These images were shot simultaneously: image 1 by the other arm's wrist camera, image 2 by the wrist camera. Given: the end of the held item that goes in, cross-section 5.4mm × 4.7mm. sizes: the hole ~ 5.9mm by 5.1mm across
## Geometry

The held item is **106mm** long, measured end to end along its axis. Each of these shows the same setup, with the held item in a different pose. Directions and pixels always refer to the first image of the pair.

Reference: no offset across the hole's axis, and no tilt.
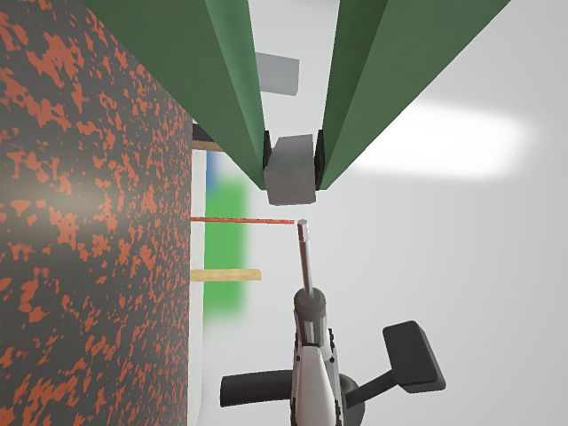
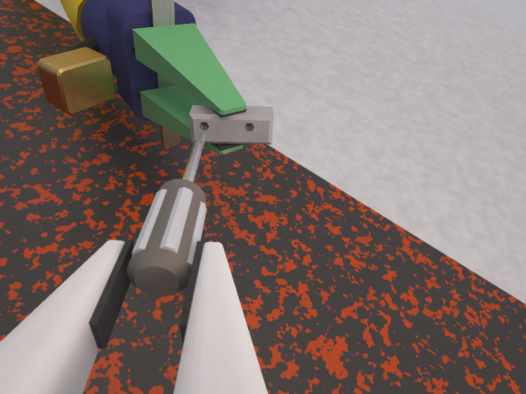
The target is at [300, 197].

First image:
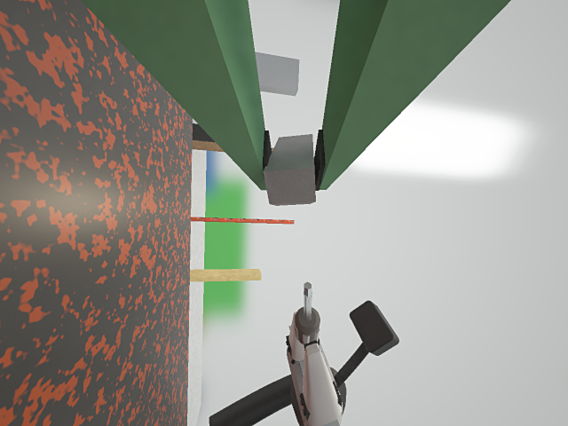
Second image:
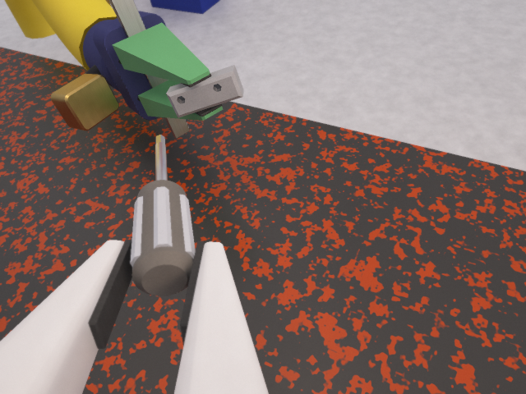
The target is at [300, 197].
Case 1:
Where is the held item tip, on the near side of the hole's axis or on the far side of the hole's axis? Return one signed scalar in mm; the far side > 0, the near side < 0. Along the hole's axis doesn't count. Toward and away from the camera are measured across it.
-1.5

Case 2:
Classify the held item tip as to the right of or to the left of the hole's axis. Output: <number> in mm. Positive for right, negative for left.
-0.1

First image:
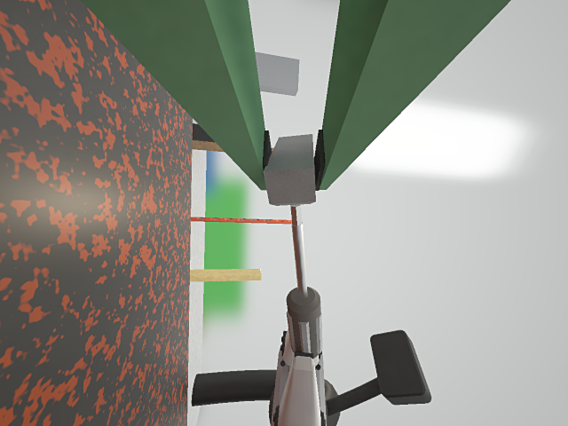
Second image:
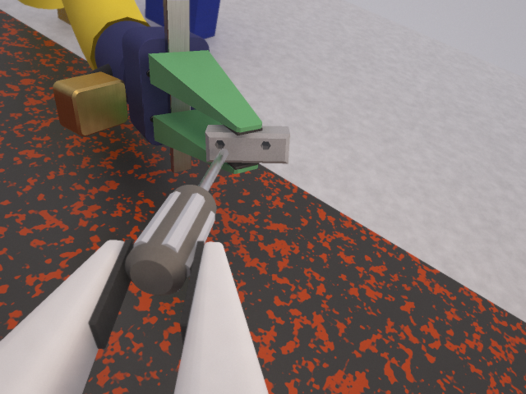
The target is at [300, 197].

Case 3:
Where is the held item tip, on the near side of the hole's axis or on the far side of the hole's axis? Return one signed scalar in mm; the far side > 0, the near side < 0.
3.1

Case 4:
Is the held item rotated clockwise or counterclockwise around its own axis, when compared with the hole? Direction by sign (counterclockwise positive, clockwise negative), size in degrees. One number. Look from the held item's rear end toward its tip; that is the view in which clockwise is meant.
-8.1

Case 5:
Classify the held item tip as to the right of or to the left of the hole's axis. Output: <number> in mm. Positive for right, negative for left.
-2.4

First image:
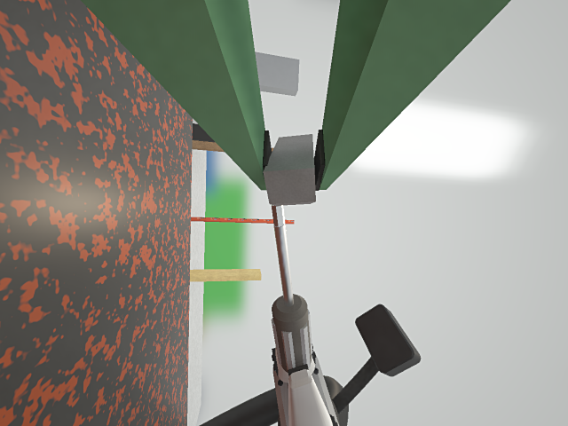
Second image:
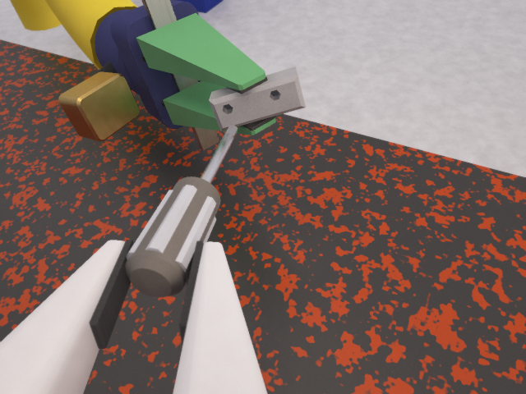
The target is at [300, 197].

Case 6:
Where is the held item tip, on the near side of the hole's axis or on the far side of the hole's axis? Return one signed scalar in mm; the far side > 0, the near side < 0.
1.3

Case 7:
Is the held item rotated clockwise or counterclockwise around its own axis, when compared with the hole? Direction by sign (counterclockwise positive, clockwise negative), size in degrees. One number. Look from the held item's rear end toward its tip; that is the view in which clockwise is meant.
1.4

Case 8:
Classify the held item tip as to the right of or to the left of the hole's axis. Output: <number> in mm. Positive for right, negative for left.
-10.4
